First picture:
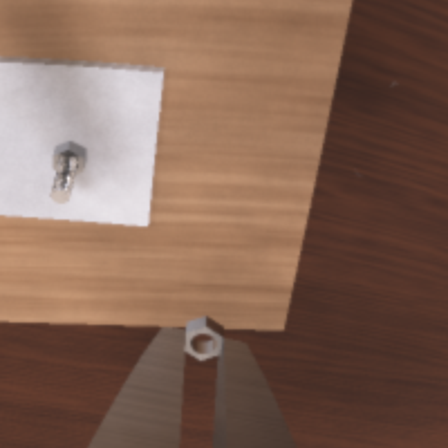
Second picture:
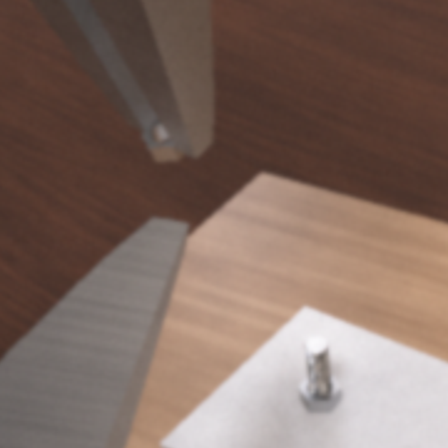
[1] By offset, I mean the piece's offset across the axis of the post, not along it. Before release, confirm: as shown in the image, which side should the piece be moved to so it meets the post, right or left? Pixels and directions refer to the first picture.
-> Left
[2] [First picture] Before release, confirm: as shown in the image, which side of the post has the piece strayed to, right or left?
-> Right
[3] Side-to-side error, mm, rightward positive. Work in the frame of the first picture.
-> 44.2 mm
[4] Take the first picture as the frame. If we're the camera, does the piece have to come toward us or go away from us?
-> toward us
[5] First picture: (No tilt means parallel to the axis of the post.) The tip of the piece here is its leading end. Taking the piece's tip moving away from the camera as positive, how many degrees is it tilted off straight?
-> 16.5°
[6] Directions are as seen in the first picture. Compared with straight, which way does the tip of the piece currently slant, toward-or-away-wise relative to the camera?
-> Away from the camera
